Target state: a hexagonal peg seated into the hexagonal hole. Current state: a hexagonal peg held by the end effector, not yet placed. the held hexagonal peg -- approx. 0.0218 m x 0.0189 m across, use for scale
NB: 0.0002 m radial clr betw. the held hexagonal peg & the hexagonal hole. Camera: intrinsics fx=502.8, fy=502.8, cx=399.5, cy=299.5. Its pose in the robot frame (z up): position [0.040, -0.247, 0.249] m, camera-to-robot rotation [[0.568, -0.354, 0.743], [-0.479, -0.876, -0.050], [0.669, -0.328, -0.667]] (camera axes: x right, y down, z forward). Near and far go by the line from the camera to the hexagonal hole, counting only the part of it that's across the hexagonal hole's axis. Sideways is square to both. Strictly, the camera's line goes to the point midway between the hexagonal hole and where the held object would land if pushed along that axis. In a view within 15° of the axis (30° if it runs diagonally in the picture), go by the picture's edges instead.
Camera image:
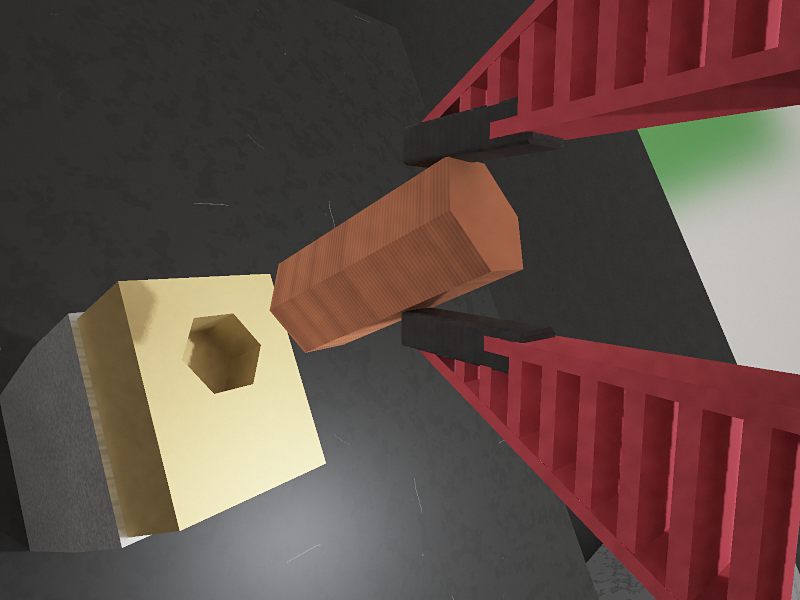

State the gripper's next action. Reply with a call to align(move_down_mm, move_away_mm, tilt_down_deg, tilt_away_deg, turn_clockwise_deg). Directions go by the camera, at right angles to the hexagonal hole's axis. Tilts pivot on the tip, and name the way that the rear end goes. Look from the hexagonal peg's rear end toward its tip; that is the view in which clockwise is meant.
align(0.0, -0.2, 0, 0, 0)

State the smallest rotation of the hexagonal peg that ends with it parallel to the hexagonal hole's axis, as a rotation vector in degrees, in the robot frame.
[0, 0, 0]

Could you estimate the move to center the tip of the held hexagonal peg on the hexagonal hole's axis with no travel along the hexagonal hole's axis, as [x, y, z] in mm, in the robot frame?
[-0.2, 0.0, 0.0]

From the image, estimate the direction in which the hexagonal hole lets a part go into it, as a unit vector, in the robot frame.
[-0.09, 0.02, -1.00]

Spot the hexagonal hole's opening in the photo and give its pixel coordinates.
(224, 351)

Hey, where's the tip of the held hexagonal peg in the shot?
(312, 305)

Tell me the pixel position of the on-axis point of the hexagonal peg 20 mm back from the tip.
(379, 270)

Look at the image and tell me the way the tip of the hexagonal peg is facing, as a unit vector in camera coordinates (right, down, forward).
[-0.73, 0.33, 0.60]

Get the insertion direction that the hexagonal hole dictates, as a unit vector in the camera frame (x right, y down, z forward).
[-0.73, 0.34, 0.60]

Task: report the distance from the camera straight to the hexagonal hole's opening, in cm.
13.4 cm

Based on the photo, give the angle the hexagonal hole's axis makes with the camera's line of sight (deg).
33.5

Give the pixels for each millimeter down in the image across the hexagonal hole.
4.0

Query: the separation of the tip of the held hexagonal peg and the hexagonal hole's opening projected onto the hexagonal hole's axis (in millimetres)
35.2

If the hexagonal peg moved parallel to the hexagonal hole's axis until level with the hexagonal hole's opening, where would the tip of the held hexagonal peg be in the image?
(224, 351)

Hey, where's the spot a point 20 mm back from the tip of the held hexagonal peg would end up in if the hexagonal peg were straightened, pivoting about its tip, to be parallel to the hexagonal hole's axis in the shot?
(379, 269)

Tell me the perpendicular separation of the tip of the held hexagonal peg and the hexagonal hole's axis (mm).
0.2
